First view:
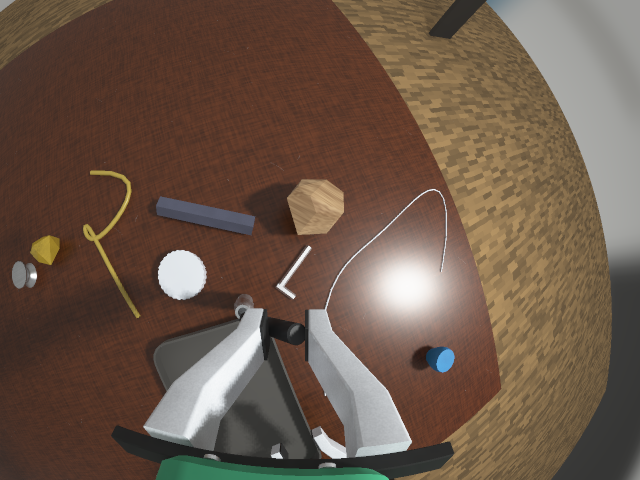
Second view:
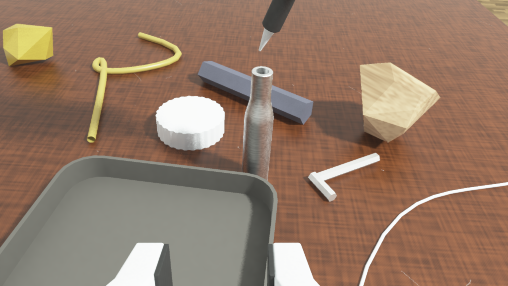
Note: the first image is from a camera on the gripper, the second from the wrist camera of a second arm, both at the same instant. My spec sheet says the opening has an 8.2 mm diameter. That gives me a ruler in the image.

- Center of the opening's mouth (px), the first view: [242, 312]
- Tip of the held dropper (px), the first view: [239, 317]
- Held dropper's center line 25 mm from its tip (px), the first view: [250, 320]
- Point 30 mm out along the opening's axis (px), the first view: [241, 318]
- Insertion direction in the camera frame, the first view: [-0.22, 0.11, 0.97]
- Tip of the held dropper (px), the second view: [259, 50]
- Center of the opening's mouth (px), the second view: [262, 71]
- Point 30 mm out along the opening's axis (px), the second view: [266, 22]
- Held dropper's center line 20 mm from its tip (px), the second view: [273, 20]
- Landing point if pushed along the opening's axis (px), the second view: [258, 71]
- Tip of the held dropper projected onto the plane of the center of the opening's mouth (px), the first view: [240, 314]
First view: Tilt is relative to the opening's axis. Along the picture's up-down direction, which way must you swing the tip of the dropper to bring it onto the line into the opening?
Upward
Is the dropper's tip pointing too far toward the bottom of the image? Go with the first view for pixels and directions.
Yes
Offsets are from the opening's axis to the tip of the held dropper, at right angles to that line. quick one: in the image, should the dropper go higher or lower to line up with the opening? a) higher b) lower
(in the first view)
a
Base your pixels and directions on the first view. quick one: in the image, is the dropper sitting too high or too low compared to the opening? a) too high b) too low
b
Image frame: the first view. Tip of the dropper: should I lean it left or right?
Right.
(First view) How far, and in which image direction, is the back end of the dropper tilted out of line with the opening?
19.9° to the right
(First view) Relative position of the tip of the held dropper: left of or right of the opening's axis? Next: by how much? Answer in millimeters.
1.9 mm left
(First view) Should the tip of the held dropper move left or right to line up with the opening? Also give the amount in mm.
1.9 mm right
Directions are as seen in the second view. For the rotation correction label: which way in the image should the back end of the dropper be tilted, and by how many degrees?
Left, 19.5°
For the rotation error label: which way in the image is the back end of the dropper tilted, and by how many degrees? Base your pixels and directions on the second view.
Right, 19.5°
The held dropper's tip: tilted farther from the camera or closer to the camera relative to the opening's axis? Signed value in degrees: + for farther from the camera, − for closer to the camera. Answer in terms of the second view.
5.1
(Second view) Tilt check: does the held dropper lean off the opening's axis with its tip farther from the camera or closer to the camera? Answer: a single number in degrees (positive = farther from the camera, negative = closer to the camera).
5.1
